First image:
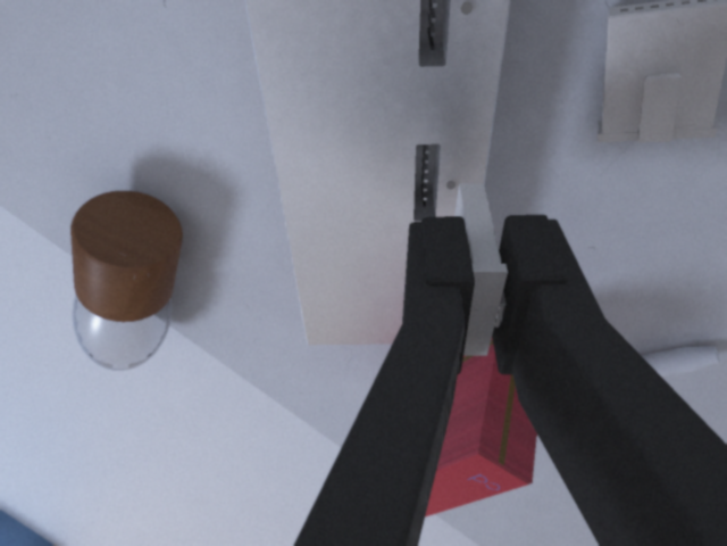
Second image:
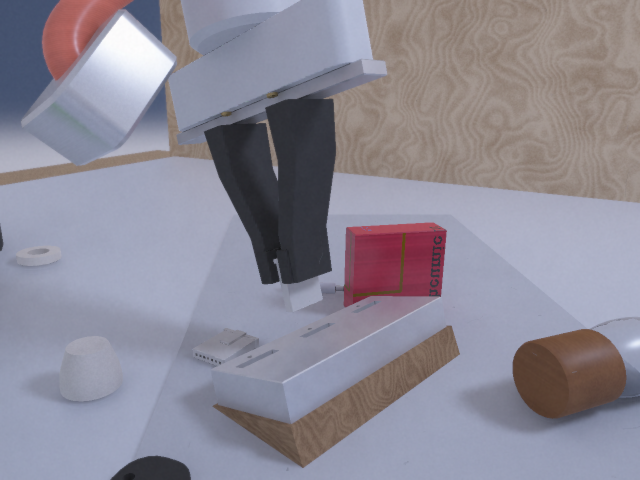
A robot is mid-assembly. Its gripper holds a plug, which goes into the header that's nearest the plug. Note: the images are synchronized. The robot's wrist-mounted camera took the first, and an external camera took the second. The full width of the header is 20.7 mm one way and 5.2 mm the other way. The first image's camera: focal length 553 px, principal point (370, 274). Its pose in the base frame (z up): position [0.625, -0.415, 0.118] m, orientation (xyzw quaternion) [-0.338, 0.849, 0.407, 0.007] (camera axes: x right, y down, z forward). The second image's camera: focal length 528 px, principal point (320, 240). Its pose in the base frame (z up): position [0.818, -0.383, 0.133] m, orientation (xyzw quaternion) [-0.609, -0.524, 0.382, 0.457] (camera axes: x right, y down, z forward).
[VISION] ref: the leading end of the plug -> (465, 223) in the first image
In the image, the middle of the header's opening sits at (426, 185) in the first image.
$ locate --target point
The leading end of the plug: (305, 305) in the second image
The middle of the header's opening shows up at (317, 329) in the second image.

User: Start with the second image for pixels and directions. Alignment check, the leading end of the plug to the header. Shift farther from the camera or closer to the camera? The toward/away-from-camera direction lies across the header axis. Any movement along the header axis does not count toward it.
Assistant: Closer
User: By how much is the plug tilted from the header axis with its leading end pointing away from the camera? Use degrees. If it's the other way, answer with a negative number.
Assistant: 1
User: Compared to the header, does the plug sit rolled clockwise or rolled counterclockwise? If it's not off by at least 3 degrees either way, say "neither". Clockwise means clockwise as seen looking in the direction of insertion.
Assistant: neither
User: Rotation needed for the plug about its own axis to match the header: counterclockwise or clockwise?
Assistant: Counterclockwise
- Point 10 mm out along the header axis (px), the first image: (429, 213)
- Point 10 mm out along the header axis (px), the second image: (313, 309)
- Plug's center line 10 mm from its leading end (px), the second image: (300, 285)
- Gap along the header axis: 11.1 mm
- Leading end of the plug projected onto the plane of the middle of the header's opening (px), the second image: (309, 327)
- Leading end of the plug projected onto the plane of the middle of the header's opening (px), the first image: (459, 191)
